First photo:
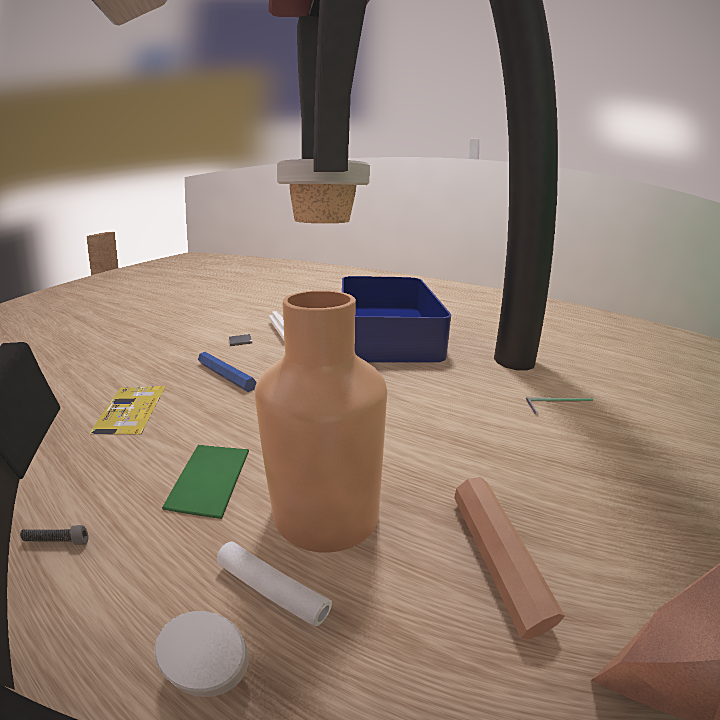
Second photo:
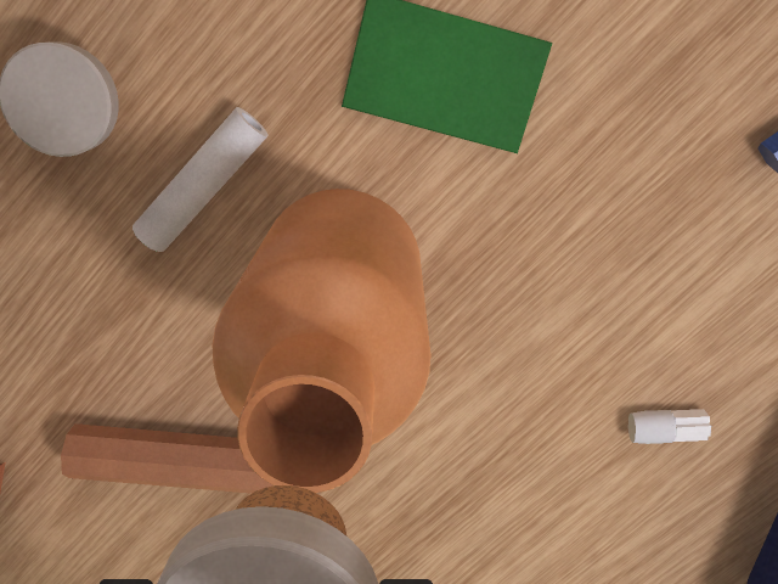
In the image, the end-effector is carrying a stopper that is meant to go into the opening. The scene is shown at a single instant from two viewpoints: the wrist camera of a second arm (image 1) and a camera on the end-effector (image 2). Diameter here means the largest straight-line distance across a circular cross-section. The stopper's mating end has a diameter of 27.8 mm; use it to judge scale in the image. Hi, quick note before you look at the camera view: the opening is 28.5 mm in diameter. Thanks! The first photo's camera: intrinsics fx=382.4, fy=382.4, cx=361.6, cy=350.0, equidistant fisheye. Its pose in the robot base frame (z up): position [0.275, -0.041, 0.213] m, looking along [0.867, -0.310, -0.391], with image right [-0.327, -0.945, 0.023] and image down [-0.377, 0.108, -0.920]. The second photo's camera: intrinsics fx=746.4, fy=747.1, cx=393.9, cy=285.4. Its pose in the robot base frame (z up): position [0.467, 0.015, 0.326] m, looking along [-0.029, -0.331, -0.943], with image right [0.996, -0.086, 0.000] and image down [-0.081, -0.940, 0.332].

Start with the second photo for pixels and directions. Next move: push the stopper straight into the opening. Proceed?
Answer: Not yet. Move the stopper 0.9 mm left and 1.4 mm closer to the camera. Then slide it straight in.
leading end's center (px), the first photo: (321, 220)
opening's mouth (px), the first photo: (318, 299)
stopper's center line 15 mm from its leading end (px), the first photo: (322, 186)
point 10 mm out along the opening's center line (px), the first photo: (318, 277)
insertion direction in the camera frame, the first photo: [-0.02, 0.92, 0.39]
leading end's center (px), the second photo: (287, 535)
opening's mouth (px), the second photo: (304, 436)
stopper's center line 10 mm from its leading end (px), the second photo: (278, 570)
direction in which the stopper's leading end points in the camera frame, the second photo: [0.04, -0.35, 0.94]
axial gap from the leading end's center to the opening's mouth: 34.9 mm
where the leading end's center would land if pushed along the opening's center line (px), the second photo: (307, 442)
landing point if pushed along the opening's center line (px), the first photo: (322, 298)

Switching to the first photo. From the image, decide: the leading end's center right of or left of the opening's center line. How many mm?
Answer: 1.4 mm right

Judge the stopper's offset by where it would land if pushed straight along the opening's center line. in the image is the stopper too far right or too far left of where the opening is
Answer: too far right
